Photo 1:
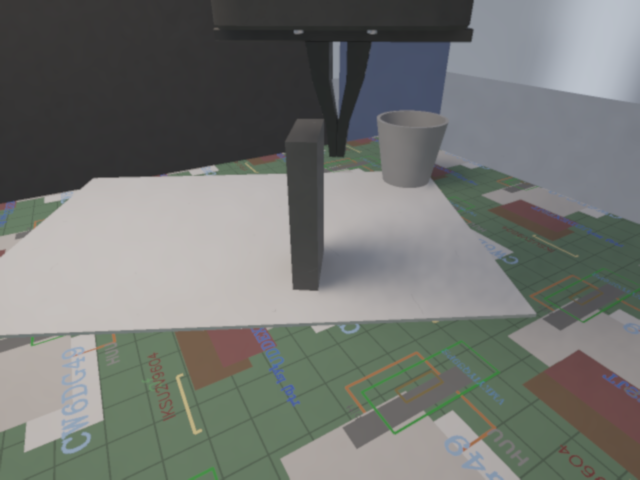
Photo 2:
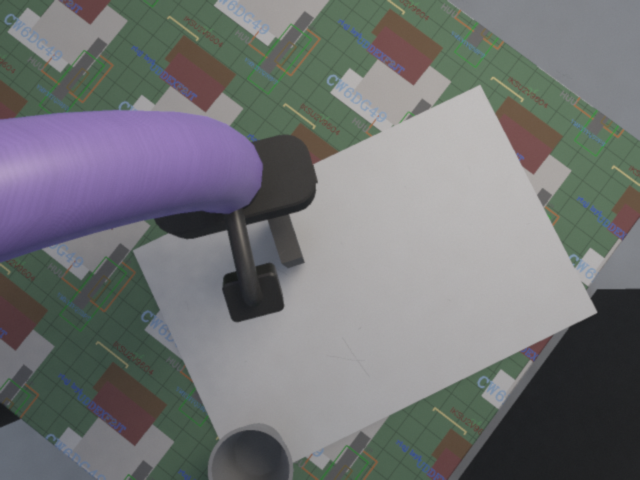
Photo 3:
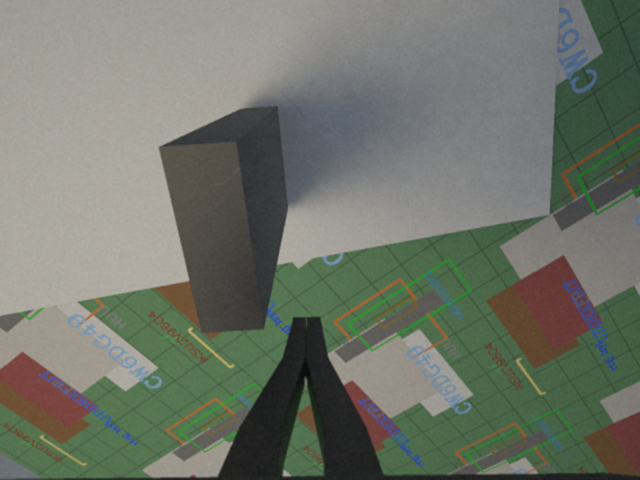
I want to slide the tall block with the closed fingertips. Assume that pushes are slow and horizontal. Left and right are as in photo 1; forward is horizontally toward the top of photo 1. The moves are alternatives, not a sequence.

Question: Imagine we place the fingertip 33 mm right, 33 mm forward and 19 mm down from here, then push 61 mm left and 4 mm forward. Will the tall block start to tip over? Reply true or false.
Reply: true

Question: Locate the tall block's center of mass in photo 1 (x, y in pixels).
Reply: (307, 206)

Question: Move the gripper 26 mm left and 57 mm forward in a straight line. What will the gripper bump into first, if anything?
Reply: The tall block

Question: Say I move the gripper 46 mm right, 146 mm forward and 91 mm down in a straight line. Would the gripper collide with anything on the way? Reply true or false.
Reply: false
